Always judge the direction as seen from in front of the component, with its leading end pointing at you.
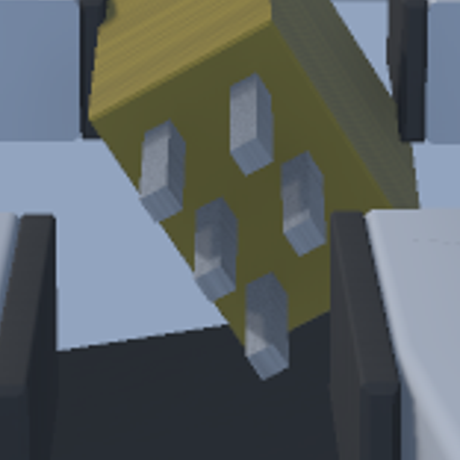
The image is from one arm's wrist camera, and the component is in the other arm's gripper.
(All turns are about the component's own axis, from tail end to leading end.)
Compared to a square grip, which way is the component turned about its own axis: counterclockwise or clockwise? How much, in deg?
31 degrees counterclockwise
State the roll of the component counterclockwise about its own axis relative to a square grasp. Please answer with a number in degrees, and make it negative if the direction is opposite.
31
